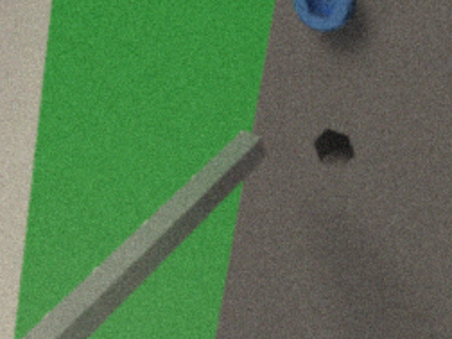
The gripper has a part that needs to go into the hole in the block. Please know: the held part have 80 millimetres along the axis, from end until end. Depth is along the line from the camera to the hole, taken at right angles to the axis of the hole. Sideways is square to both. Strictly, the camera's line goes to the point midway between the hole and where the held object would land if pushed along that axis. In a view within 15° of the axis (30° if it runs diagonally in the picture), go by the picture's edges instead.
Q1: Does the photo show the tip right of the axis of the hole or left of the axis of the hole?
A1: Left
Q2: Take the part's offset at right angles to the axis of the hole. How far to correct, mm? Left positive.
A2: -6.6 mm
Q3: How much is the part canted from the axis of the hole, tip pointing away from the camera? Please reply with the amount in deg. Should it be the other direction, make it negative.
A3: 0.0
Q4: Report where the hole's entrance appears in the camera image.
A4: (334, 149)
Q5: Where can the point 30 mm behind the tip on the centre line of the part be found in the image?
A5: (122, 272)
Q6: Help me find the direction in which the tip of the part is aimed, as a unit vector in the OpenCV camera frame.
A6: [0.51, -0.30, 0.81]
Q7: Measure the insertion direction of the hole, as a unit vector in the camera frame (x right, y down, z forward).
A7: [0.51, -0.30, 0.81]
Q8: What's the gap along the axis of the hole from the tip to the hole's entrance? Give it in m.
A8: 0.0074 m
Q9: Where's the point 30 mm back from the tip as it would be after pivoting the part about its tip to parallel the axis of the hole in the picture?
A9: (122, 272)
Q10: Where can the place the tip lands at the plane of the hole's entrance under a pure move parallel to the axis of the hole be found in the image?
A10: (275, 122)
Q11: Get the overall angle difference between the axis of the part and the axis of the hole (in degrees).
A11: 0.0 degrees
